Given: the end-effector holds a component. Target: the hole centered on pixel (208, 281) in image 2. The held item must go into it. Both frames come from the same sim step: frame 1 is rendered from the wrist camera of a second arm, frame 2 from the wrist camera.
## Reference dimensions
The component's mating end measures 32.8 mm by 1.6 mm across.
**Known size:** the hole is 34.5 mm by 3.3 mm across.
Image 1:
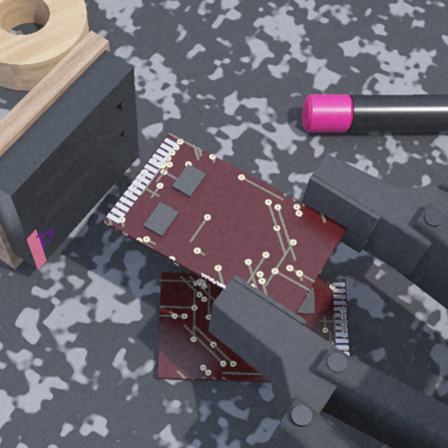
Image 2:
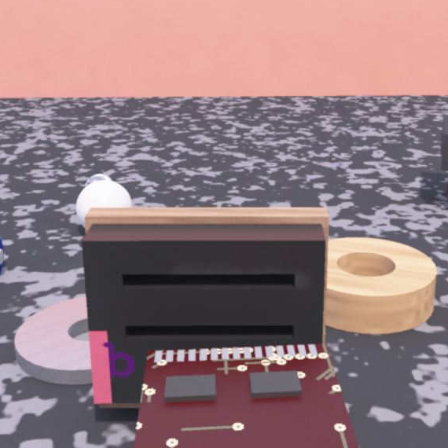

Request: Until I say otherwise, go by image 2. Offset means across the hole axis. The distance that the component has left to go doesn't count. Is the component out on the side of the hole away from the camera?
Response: Yes
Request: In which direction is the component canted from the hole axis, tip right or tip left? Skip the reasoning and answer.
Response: left
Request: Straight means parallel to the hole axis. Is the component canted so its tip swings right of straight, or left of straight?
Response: Left
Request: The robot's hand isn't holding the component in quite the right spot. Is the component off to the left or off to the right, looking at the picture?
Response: It's off to the right.
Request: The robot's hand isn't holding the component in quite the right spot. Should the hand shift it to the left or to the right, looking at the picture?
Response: It should shift it to the left.
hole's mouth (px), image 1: x=81, y=149
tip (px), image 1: x=137, y=176
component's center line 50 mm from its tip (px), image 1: x=301, y=266
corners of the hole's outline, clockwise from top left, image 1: x=121, y=101, x=122, y=110, x=39, y=199, x=36, y=191
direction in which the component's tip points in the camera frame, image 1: [-0.86, -0.50, 0.13]
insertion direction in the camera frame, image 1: [-0.82, -0.55, 0.16]
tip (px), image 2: x=238, y=350
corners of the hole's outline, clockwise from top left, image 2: x=121, y=274, x=295, y=274, x=294, y=288, x=122, y=289
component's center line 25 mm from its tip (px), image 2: x=245, y=442
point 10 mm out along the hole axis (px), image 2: x=205, y=305
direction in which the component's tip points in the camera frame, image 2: [-0.09, -0.28, 0.95]
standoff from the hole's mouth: 12.9 mm
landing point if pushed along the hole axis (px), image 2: x=239, y=315
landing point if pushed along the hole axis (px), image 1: x=98, y=152
